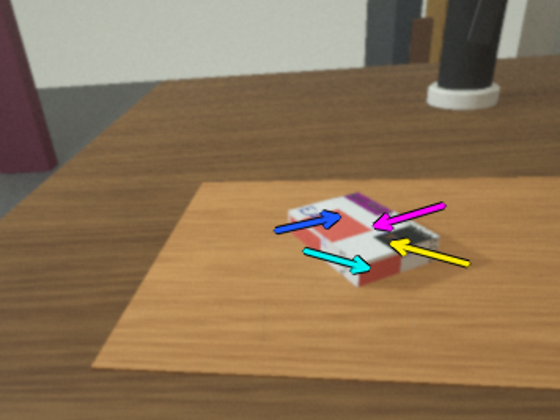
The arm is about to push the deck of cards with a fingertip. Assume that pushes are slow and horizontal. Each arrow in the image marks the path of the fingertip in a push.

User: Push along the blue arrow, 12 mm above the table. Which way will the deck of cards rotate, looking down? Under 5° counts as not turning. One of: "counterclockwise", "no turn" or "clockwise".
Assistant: clockwise
